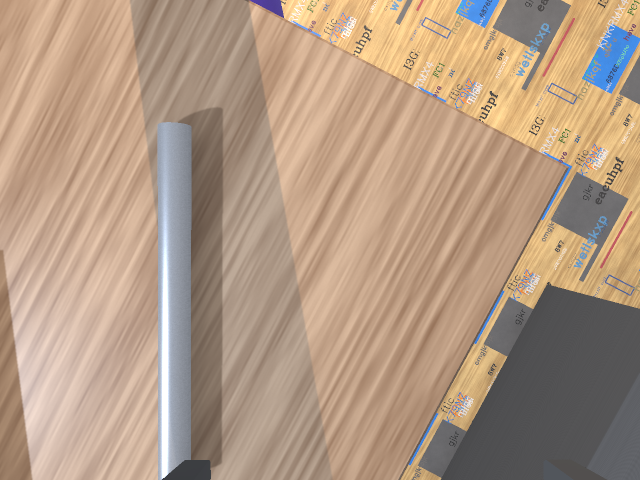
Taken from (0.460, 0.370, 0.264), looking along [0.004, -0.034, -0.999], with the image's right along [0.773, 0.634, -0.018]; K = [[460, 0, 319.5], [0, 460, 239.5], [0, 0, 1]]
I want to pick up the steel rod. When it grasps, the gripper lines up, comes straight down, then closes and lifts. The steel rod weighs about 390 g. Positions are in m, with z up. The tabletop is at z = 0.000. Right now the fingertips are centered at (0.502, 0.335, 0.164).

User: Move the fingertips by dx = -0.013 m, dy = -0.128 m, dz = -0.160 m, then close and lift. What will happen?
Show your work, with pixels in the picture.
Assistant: Open fingertips: (124, 477) and (250, 477)
Their height above the table: 0.004 m
Way in: clear.
The fingers overlap it by 0.014 m from their tips.
Width at the pads: 0.017 m
Once gripped, the pads press on it head-on.
Weight: about 390 g
Center of mass: (174, 305), 0.100 m horizontally from the middle of where it's gripped
That's more twist than the pads can resist.
Answer: It swings in the fingers, since they grip too far from its center of mass.
